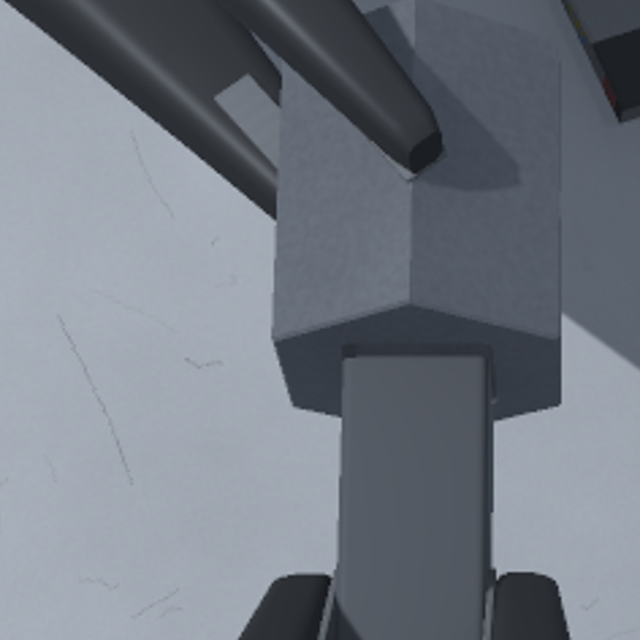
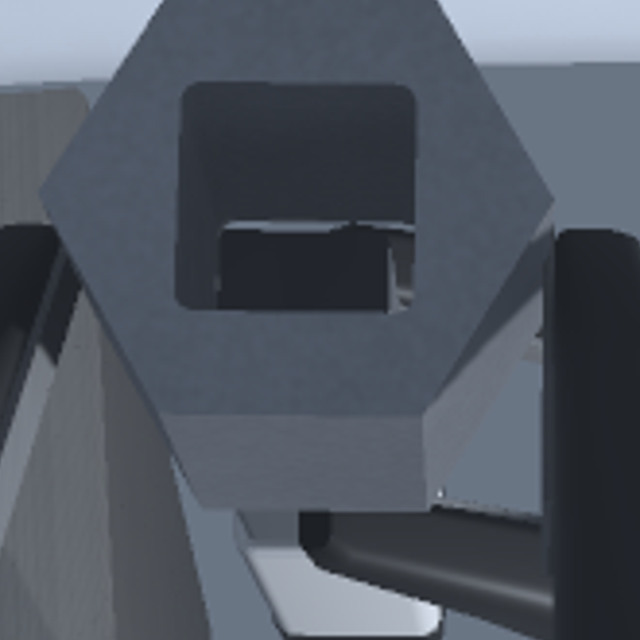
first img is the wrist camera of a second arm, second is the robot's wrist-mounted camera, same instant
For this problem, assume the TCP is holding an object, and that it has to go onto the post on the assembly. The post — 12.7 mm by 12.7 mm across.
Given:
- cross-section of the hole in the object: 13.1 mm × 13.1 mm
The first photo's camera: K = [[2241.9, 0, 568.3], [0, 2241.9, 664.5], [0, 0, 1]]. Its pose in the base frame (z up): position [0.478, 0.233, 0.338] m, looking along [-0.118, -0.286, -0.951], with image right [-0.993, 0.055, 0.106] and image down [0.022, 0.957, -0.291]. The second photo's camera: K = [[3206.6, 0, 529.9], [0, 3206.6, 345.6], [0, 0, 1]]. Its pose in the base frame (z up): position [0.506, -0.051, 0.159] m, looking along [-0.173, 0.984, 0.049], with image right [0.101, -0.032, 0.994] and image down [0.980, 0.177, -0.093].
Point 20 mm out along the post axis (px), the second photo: [264, 244]
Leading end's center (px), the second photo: [319, 321]
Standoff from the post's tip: 0 mm
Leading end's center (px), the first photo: [421, 374]
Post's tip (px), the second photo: [289, 325]
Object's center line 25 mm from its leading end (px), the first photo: [425, 125]

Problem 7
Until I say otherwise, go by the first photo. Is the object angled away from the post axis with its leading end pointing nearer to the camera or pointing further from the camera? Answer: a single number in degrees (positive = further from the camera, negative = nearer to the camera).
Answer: 1
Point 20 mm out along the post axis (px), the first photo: [424, 191]
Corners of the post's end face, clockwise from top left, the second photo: [193, 229], [390, 231], [386, 423], [186, 421]
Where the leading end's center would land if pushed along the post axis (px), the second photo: [320, 323]

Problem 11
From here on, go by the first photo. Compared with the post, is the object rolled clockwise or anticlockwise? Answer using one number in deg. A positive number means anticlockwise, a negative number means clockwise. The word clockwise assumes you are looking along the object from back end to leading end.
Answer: 0
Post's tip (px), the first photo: [420, 388]
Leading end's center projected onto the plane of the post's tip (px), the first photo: [421, 379]
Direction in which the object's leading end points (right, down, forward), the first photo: [0.00, 0.95, -0.30]

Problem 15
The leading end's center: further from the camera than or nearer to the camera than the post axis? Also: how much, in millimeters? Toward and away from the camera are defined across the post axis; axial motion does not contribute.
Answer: Nearer, 2 mm

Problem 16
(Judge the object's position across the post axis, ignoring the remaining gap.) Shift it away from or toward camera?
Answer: Away
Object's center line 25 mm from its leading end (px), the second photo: [300, 217]
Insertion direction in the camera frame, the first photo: [0.00, 0.95, -0.32]
